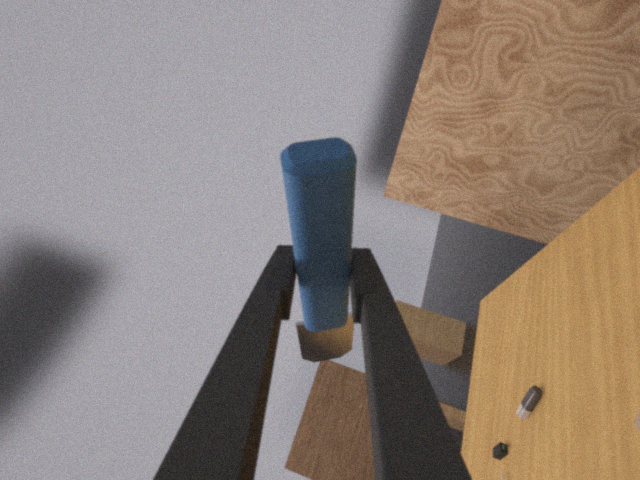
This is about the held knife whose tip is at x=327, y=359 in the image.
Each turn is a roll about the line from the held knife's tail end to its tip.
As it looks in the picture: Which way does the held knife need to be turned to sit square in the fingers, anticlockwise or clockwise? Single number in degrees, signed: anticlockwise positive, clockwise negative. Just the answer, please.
-12.2

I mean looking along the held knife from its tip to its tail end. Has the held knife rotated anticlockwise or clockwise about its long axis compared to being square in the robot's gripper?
clockwise
